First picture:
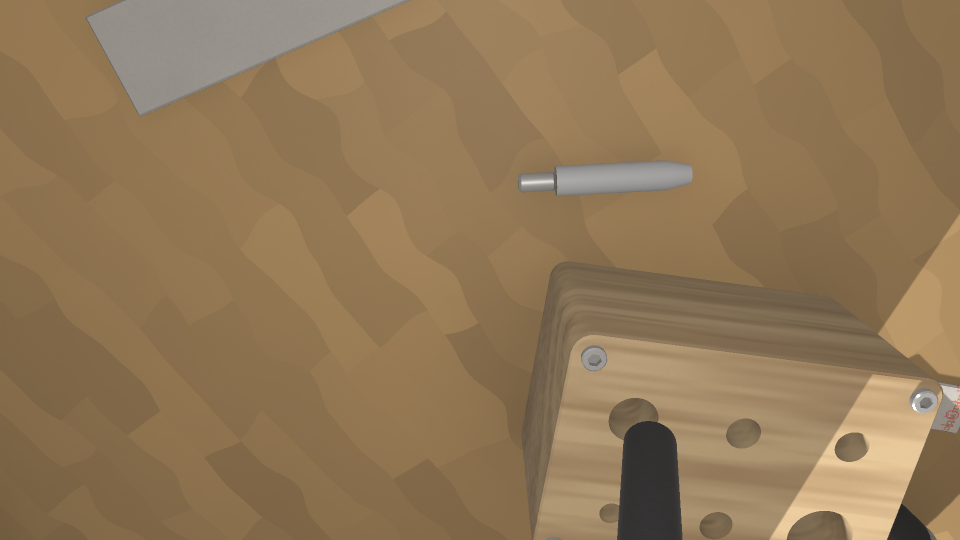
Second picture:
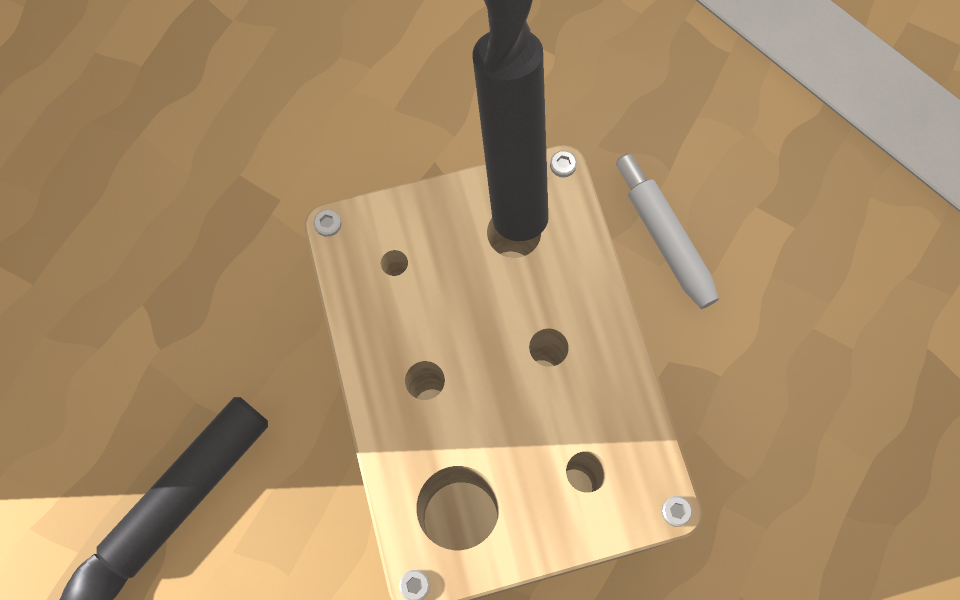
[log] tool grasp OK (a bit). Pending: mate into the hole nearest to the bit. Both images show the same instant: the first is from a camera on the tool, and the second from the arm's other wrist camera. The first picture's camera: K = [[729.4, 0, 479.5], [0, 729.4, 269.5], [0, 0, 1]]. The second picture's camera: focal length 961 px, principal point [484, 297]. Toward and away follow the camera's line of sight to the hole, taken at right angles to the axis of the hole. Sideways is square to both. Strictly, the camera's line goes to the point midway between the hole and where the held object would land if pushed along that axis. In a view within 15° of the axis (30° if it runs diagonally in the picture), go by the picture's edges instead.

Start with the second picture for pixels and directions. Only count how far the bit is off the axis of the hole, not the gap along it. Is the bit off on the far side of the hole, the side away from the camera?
No
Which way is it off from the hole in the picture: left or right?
Right
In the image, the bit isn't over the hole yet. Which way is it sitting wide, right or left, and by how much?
Right, 1.2 mm
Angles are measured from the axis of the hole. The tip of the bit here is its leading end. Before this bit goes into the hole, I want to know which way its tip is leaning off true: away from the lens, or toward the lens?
Toward the lens
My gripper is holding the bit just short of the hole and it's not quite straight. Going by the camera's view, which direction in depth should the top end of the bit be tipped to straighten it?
Toward the camera
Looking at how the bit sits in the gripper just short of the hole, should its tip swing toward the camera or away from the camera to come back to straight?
Its tip should swing 11° away from the camera.
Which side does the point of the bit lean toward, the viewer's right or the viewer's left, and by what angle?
The viewer's right, 5°
